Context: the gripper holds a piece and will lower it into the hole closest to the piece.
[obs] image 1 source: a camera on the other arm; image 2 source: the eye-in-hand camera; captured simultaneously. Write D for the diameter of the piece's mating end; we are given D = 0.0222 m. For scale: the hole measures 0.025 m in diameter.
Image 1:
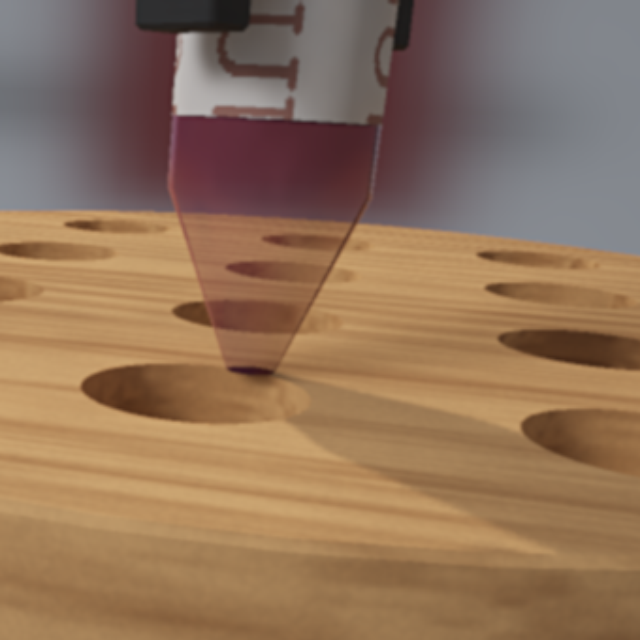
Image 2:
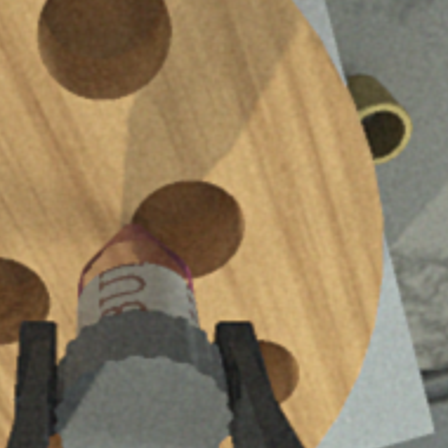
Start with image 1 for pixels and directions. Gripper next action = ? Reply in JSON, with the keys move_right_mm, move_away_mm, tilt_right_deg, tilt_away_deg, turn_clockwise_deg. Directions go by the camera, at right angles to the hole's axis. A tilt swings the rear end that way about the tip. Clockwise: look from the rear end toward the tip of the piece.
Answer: {"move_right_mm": -6.0, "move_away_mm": -10.1, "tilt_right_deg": 0, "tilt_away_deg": -2, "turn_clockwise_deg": 0}
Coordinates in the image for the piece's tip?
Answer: (250, 370)
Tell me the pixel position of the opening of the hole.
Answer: (194, 390)
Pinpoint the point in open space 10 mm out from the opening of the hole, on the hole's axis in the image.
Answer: (202, 298)
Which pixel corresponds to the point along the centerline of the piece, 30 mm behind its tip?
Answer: (278, 94)
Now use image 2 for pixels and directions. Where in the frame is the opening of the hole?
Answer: (186, 232)
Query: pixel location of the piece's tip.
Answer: (132, 234)
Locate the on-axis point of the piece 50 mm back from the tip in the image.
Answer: (141, 397)
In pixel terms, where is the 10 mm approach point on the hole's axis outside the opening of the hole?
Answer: (192, 257)
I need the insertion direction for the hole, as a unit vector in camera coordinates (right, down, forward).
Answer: [0.00, -0.57, 0.82]
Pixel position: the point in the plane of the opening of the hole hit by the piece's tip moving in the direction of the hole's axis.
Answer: (132, 233)
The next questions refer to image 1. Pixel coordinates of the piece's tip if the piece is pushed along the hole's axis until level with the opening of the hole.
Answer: (250, 372)
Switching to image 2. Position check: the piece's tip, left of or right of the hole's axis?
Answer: Left
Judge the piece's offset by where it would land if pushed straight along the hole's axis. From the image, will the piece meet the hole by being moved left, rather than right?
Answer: No
